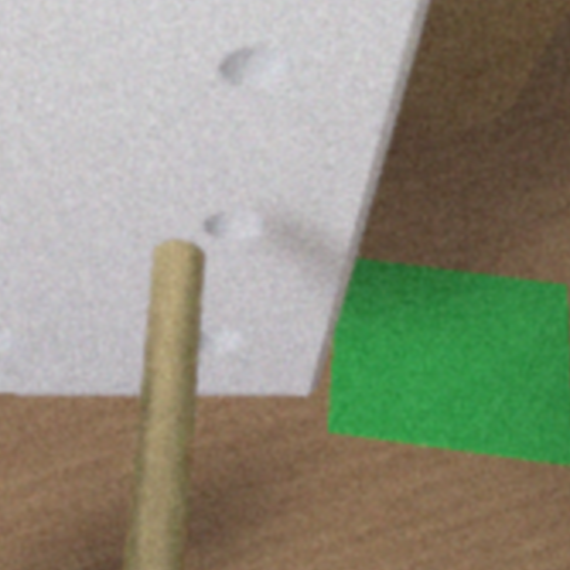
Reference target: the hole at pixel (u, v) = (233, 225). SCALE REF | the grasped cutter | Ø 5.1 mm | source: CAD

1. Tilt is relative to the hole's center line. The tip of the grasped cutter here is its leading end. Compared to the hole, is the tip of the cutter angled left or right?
Right.

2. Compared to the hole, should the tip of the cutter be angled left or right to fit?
Left.

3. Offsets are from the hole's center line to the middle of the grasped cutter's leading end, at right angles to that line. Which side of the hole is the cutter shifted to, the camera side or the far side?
The camera side, 14 mm.

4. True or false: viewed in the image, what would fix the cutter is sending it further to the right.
True
